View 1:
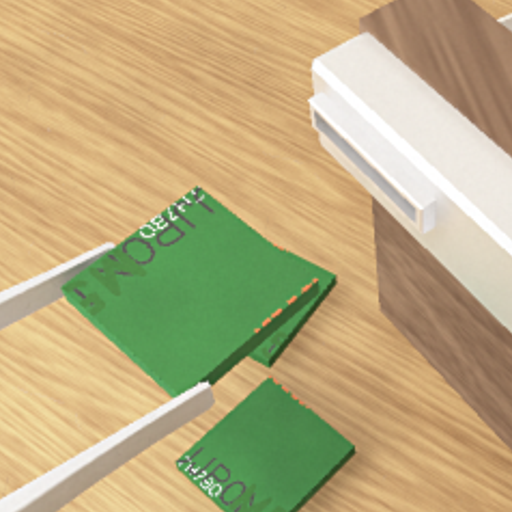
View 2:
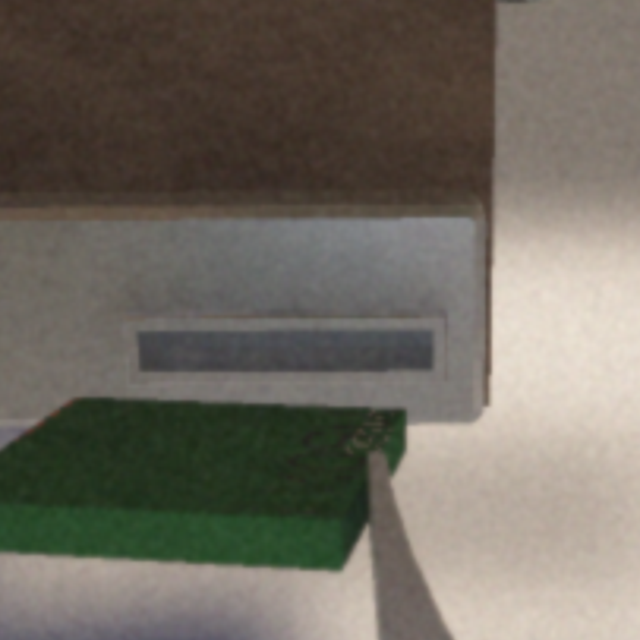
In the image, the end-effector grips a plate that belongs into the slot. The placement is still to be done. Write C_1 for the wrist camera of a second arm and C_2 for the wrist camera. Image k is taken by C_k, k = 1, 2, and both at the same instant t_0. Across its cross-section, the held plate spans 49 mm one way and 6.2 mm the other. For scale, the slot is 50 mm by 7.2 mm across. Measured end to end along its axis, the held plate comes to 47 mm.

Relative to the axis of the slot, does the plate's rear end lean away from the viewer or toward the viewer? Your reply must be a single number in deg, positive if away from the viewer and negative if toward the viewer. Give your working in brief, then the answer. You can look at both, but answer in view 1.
If it were straight, the plate would be seen about 75° from end-on
It's seen about 71° from end-on
Its rear end leans 75 - 71 = 4° toward the viewer, so its leading end points away from the viewer
Answer: -4
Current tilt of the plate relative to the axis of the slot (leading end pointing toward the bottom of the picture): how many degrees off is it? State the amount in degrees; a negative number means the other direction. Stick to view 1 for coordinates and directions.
-7
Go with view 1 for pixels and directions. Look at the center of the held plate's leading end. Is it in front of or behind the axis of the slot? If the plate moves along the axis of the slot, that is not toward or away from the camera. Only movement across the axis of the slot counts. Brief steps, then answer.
View 1: leading end at (257, 237), slot at (363, 165)
View 2: leading end at (239, 423), slot at (285, 351)
Let g be the gap along the axis, d the offset away from view 1's camera, and s the offset downward in view 1
s ≈ 2.0 mm
In view 1 it looks 35.5 mm out along the axis: 0.93 g + 0.36 d = 35.5
In view 2 it looks 12.0 mm out along the axis: 0.25 g - 0.94 d - 0.25 s = 12.0
Solving: g = 39.3 mm, d = -2.9 mm
Answer: in front
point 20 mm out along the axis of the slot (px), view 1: (308, 198)
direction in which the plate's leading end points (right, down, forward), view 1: [0.66, -0.58, 0.48]
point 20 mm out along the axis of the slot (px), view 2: (274, 380)
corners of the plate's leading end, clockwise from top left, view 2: (76, 396), (407, 408), (407, 450), (79, 437)
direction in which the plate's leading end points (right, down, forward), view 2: [0.17, -0.32, 0.93]
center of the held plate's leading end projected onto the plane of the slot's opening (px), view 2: (265, 358)
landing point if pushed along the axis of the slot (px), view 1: (370, 169)
